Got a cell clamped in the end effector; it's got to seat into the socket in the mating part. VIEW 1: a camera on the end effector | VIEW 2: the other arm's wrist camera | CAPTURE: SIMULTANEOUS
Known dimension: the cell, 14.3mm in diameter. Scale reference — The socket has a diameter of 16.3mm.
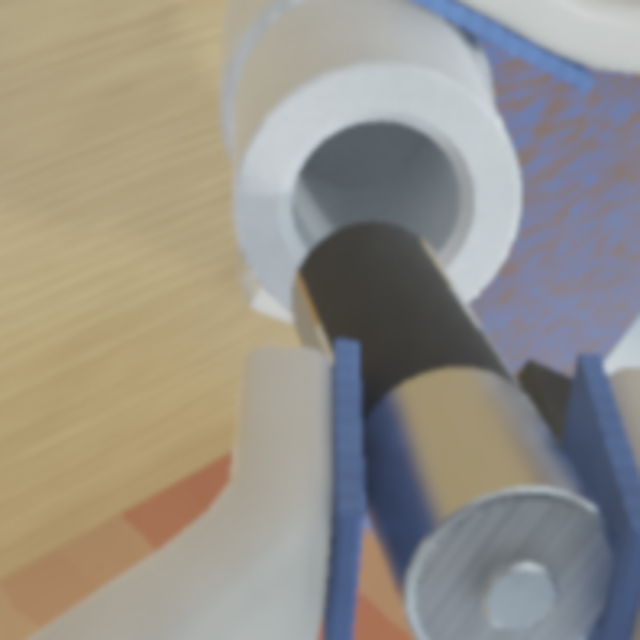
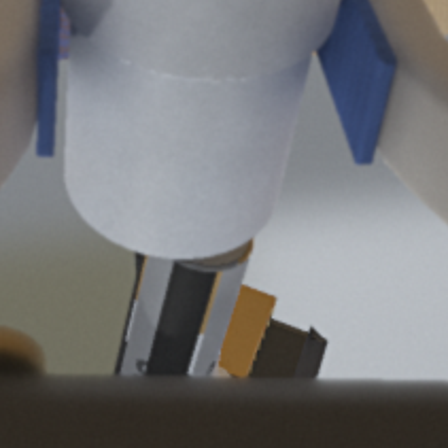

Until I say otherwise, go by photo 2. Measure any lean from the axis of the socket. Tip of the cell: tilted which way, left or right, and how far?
4° to the right
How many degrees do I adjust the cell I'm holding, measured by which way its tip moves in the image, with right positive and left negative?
-4°
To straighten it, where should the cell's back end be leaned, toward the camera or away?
It should be leaned away from the camera.
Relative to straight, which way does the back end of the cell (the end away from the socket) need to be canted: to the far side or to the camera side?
Far side
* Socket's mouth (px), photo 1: (377, 208)
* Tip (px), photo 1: (366, 294)
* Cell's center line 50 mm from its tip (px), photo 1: (515, 588)
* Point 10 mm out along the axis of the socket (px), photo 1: (385, 249)
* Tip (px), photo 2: (201, 229)
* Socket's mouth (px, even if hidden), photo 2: (171, 175)
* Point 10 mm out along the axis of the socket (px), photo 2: (164, 227)
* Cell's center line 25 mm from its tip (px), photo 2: (168, 351)
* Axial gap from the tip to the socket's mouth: 9.1 mm
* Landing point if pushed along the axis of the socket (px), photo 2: (210, 182)
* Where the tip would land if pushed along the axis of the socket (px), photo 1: (360, 255)
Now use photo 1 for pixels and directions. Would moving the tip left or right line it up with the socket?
Right
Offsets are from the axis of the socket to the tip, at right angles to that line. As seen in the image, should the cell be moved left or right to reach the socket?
Right
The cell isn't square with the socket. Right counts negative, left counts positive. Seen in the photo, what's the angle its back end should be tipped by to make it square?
7°
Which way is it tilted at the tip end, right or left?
left
